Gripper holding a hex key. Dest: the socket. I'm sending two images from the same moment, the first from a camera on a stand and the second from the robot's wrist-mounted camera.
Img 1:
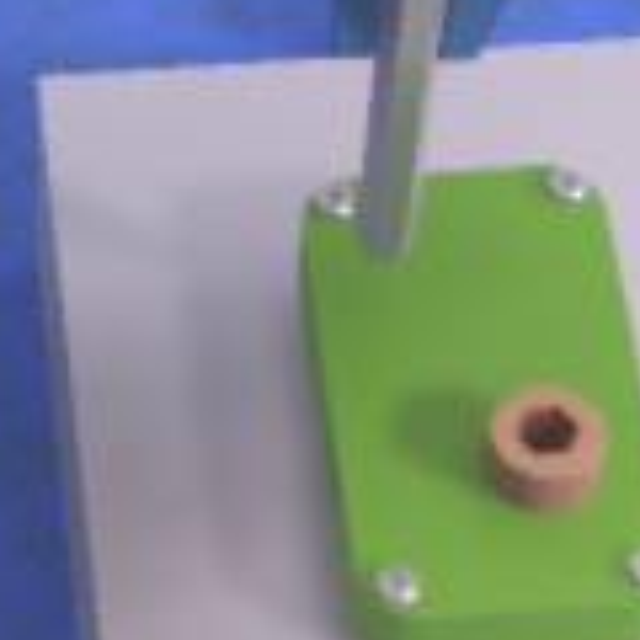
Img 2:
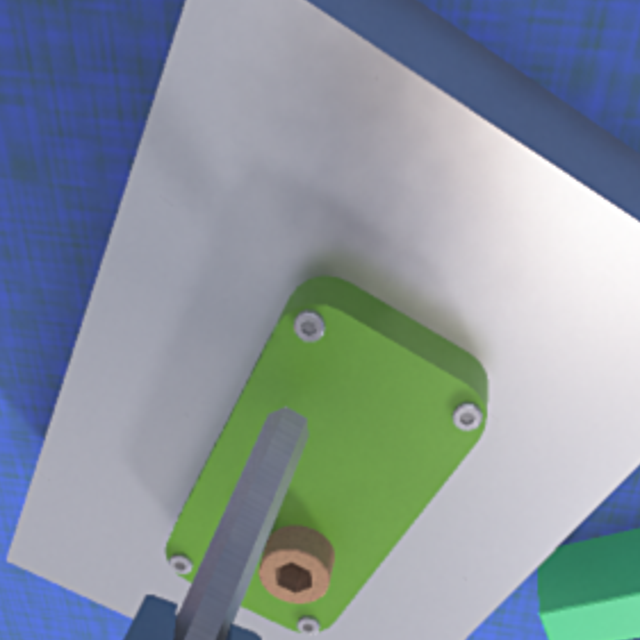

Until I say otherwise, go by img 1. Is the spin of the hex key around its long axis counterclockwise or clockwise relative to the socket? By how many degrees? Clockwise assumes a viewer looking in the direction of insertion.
Clockwise, 1°
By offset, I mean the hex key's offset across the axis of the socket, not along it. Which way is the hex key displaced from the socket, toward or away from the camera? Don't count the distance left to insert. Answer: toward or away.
away
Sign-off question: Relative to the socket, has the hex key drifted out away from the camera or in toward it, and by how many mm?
Out away from the camera, 32.0 mm
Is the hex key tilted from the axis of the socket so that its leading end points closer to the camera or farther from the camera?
Farther
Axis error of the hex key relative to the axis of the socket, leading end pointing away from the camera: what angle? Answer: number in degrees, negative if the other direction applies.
10
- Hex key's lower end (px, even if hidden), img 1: (383, 239)
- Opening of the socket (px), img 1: (546, 430)
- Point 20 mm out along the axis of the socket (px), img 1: (560, 345)
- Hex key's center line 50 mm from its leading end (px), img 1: (406, 58)
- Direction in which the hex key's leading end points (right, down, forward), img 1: [0.02, 0.45, 0.89]
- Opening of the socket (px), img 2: (293, 578)
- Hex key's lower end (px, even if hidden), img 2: (289, 423)
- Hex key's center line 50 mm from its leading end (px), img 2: (209, 610)
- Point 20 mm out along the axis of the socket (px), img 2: (277, 636)
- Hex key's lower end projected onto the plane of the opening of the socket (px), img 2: (290, 421)
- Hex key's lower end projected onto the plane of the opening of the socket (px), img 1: (383, 242)
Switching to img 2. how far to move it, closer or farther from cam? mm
farther, 40.9 mm
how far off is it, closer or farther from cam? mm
closer, 40.9 mm
